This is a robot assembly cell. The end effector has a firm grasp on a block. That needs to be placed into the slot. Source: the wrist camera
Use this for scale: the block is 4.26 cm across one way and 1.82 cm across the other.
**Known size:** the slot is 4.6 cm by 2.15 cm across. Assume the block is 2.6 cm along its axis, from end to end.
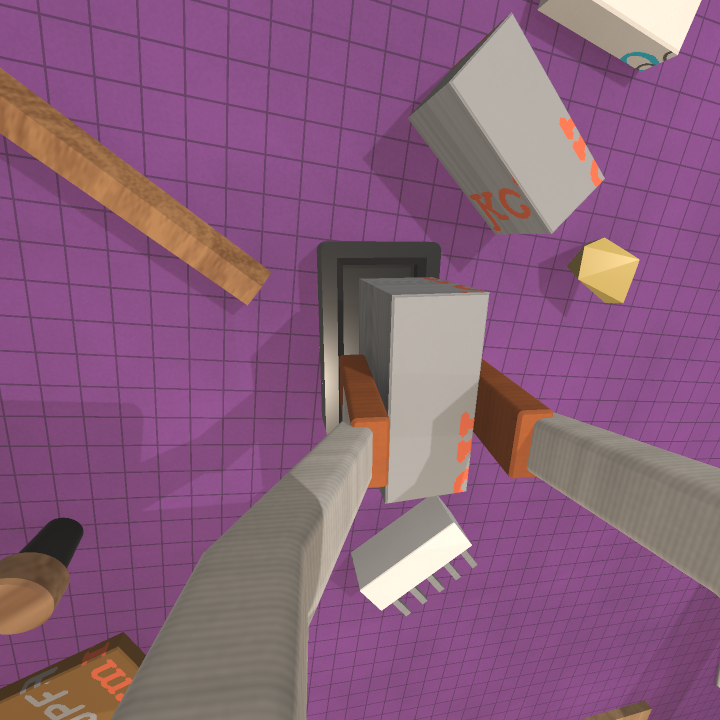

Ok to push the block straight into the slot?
Yes. It's lined up and straight, so slide it straight in.
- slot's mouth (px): (381, 345)
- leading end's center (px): (392, 362)
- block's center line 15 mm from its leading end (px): (413, 384)
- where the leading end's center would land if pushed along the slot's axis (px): (377, 346)
